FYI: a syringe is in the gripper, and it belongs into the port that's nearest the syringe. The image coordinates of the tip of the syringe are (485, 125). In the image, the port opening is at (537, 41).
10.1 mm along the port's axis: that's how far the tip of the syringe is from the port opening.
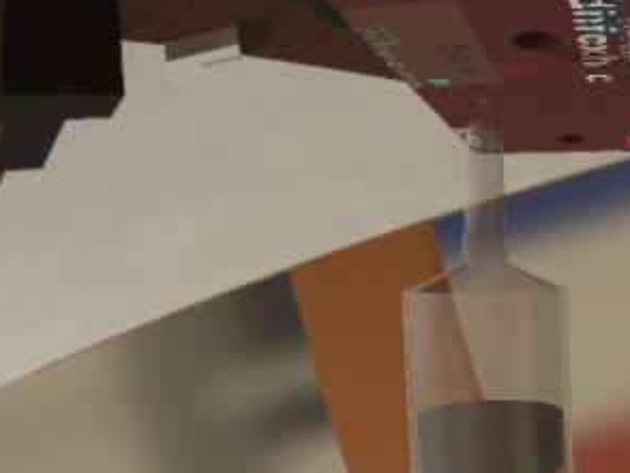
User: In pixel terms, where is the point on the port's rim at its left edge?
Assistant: (512, 40)
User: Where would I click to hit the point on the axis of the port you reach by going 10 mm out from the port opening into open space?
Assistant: (534, 121)
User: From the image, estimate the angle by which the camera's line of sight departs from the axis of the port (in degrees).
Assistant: 67.2 deg
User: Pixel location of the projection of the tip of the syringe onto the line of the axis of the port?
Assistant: (534, 122)
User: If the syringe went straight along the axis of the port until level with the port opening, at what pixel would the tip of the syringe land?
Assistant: (489, 45)
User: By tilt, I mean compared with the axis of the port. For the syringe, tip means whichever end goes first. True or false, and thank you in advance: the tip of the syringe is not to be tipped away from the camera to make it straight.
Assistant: False
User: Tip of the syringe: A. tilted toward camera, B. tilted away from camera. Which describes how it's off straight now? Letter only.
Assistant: A
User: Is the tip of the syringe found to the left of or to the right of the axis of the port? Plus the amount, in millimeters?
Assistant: left, 6 mm
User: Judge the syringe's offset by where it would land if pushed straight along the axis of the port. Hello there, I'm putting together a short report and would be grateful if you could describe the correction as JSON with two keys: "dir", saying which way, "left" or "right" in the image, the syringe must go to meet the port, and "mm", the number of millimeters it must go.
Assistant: {"dir": "right", "mm": 6}
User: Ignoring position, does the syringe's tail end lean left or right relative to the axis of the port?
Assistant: right
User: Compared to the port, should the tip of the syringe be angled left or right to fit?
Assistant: Right.
